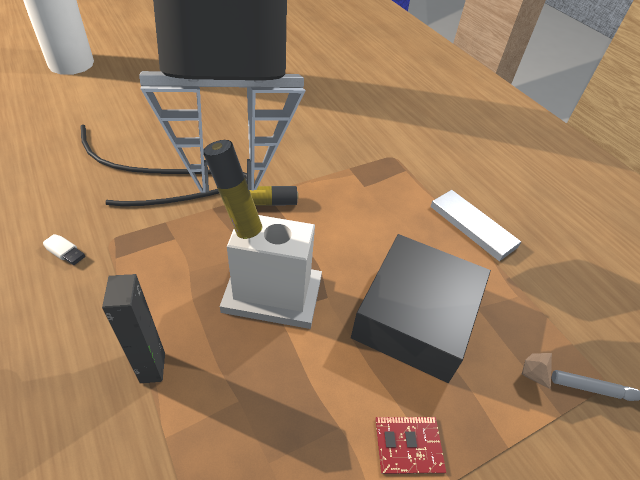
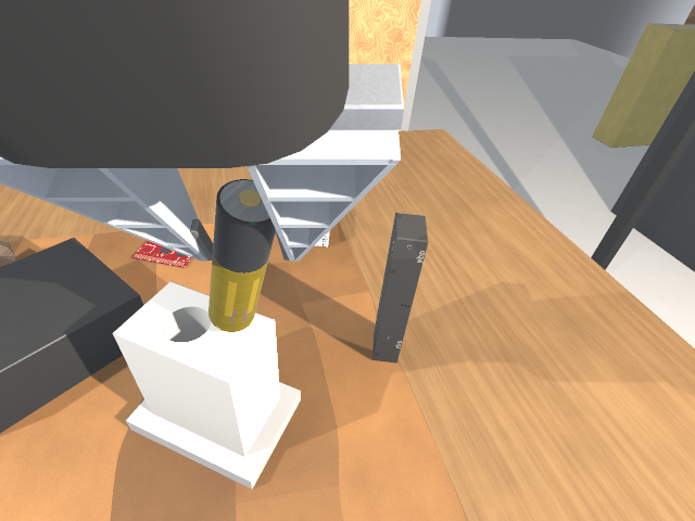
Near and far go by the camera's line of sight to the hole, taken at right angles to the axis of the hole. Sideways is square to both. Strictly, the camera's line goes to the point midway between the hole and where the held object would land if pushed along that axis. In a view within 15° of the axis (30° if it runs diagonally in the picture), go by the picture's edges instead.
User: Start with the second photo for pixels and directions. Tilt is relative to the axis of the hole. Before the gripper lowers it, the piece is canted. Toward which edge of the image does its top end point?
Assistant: Right

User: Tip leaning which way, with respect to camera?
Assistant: Away from the camera.

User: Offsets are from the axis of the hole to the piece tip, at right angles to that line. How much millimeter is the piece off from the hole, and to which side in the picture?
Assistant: 18.0 mm to the right
